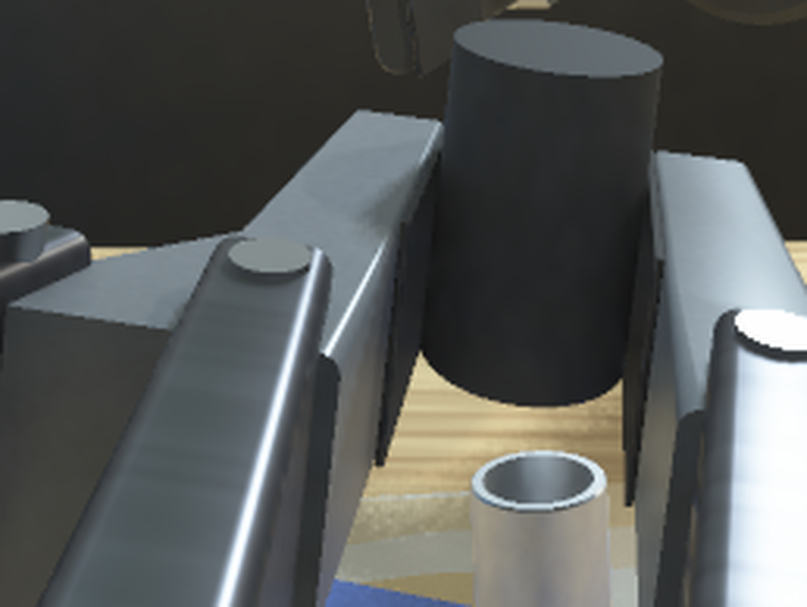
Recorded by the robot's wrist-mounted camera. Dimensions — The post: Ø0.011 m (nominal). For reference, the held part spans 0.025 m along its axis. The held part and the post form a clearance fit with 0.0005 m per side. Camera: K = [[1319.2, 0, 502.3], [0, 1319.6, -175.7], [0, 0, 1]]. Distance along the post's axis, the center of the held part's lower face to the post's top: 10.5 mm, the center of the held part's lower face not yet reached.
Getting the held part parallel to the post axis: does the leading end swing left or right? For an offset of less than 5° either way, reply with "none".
right
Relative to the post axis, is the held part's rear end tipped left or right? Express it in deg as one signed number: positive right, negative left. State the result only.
8.8
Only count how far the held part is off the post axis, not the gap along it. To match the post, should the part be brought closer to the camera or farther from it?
Farther
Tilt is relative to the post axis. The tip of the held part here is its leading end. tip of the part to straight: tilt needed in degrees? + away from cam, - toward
-7.7°
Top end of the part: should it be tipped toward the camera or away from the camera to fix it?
away
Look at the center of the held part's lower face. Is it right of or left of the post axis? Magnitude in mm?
left, 0.9 mm
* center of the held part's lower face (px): x=521, y=355
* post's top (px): x=538, y=478
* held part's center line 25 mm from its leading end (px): x=558, y=46
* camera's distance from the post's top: 11.8 cm
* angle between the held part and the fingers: 90.0°
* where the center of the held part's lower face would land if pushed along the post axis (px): x=527, y=491
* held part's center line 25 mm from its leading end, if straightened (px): x=508, y=37
